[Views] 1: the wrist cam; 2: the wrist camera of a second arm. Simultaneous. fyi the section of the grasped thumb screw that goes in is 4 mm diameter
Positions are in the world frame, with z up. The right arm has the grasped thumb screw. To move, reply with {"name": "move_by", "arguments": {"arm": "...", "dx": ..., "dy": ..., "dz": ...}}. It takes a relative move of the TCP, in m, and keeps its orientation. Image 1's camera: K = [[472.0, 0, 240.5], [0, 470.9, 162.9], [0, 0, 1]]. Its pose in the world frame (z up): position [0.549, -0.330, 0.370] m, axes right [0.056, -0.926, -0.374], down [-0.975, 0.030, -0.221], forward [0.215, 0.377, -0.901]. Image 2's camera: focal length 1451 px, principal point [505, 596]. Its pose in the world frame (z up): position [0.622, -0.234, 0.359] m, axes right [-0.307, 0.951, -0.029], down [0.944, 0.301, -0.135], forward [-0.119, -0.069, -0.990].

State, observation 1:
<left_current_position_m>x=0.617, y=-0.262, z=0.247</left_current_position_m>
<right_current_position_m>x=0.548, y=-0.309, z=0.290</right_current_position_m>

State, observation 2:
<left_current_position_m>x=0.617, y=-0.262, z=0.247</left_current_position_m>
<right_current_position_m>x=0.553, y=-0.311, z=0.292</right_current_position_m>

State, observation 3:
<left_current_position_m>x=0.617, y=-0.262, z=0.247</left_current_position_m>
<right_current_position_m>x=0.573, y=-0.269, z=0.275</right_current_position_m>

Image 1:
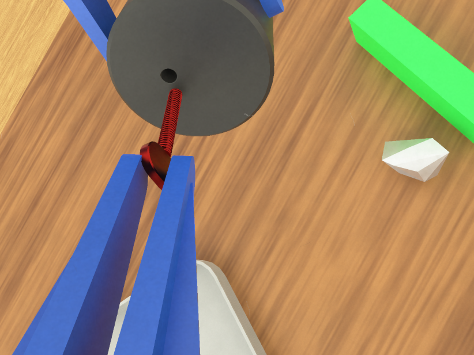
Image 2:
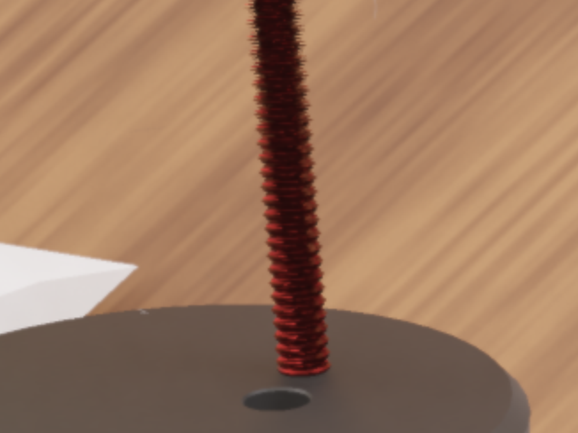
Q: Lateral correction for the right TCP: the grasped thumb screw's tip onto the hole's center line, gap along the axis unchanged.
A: {"name": "move_by", "arguments": {"arm": "right", "dx": 0.003, "dy": 0.000, "dz": 0.005}}
